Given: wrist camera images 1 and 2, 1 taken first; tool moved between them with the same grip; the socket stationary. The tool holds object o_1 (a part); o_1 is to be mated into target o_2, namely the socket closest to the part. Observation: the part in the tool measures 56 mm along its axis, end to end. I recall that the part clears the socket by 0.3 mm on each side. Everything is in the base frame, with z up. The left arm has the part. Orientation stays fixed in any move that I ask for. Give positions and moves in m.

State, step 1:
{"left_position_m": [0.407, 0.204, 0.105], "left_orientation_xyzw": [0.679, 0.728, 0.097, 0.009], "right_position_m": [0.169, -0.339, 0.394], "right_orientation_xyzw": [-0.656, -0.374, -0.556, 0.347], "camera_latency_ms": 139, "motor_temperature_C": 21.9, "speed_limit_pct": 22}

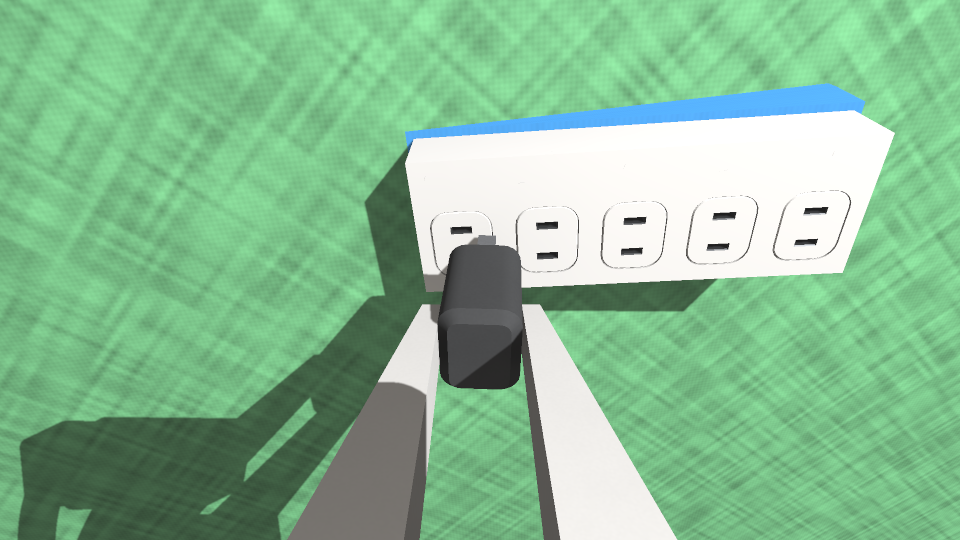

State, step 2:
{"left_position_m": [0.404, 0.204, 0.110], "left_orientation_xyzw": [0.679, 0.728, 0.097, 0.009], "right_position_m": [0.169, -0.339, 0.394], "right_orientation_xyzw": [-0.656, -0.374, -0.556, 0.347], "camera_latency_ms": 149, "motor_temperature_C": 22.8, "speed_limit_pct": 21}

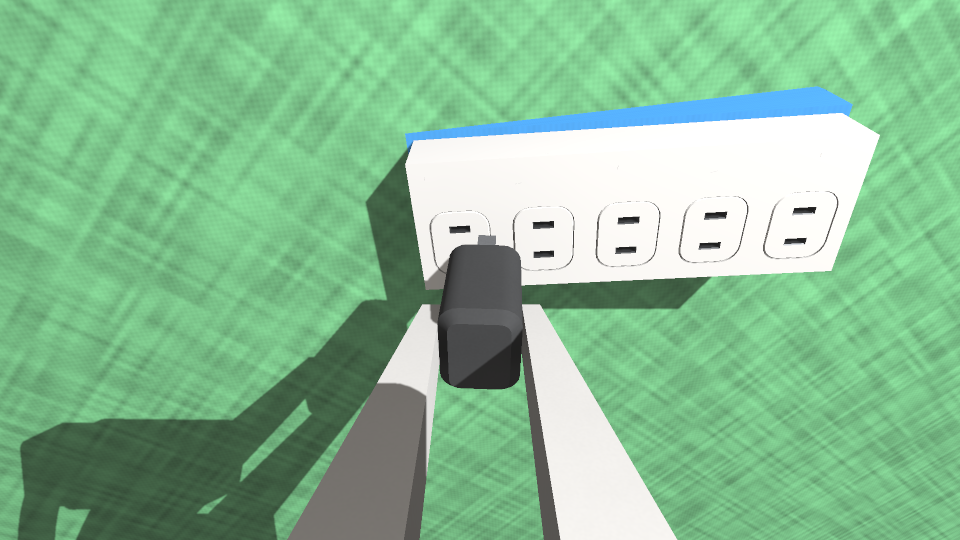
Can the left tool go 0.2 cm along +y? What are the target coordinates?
[0.404, 0.206, 0.110]
